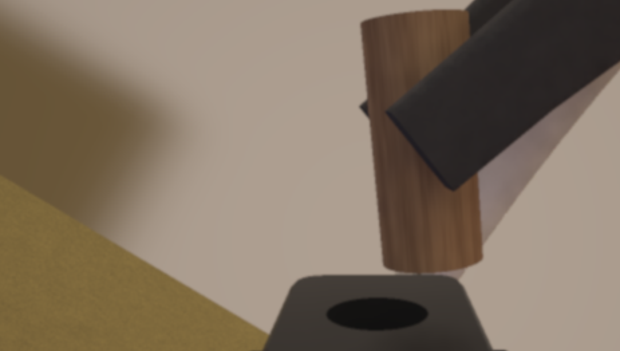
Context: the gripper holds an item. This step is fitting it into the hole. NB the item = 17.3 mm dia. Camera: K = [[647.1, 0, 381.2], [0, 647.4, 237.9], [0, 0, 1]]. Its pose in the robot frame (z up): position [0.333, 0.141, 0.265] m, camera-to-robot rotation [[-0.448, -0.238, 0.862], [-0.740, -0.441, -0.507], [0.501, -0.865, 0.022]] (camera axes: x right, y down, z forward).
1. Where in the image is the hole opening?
(377, 312)
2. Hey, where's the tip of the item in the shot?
(432, 259)
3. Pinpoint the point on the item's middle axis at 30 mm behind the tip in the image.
(418, 81)
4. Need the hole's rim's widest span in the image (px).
102 px
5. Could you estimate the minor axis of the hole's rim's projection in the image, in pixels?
33 px
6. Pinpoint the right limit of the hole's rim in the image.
(428, 313)
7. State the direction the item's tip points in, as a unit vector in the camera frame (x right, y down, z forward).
[0.09, 0.97, 0.21]
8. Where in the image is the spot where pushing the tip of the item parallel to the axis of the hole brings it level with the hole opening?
(432, 309)
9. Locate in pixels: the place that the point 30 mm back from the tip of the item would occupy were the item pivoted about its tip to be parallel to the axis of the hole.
(434, 81)
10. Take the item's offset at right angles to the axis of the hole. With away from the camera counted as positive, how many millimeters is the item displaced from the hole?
2 mm
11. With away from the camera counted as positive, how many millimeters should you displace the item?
-2 mm
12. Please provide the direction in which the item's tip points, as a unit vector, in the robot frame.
[-0.10, -0.60, -0.79]
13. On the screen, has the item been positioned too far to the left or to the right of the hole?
It has been positioned too far to the right.
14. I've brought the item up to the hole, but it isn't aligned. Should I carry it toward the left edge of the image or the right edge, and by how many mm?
The left edge, 10 mm
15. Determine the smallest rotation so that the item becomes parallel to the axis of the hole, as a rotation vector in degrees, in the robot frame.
[4, -2, 1]
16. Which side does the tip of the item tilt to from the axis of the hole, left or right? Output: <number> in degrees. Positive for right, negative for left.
5
